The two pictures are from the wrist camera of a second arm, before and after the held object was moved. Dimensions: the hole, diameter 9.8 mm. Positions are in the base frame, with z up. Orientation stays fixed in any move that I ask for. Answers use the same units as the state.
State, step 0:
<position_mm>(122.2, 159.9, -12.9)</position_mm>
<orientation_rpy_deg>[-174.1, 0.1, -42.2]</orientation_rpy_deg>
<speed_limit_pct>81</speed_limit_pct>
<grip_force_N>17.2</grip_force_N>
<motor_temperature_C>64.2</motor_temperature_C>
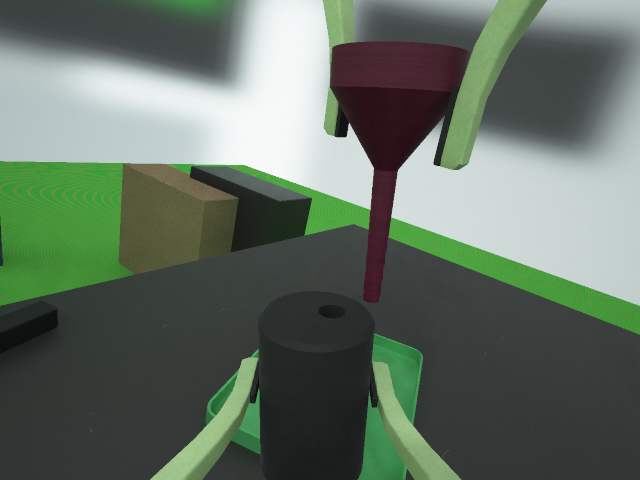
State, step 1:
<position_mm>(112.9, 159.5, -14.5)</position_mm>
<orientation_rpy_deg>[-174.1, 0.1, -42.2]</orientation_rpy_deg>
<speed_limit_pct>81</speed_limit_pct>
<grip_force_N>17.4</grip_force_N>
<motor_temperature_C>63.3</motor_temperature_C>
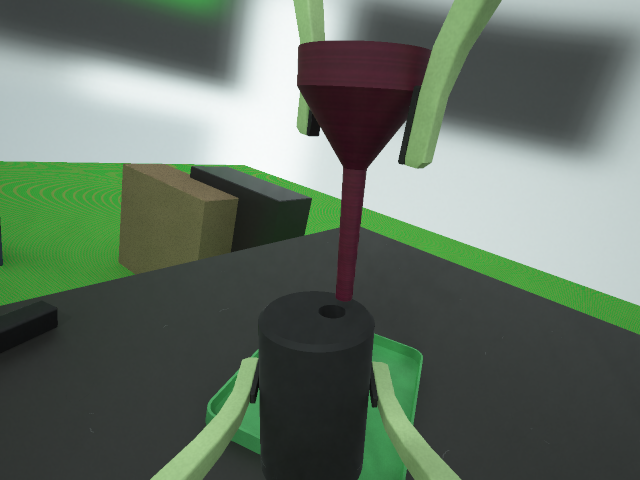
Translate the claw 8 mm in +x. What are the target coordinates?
(120.9, 159.5, -14.5)

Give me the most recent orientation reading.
[-174.1, 0.1, -42.2]

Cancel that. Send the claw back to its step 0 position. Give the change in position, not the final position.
(9.3, 0.4, 1.6)
